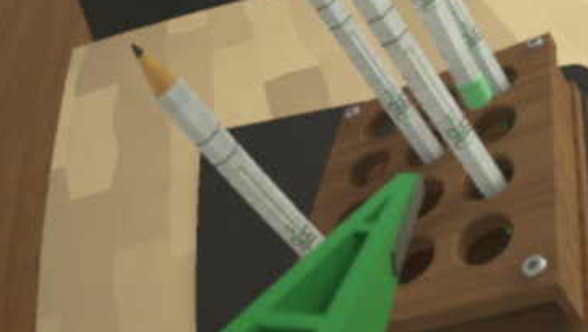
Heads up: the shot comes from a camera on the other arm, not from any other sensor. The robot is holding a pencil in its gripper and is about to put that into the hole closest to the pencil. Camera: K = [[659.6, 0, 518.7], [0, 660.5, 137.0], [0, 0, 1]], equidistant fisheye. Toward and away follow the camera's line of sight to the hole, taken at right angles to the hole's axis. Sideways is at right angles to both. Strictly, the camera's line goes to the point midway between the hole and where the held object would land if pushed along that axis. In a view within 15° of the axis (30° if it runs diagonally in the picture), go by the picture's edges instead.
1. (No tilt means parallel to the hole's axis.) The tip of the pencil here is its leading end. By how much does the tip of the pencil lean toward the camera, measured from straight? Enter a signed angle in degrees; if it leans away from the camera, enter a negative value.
-6°
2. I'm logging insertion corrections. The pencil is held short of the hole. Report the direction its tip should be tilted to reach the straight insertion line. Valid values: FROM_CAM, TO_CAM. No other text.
TO_CAM
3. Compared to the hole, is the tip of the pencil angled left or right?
Left.
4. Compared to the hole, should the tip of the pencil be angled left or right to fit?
Right.
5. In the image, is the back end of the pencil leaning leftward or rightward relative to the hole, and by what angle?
Rightward, 3°
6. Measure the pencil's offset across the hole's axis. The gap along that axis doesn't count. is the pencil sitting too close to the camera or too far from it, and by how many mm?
too far from the camera, 4.5 mm
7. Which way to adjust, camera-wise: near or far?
Near.
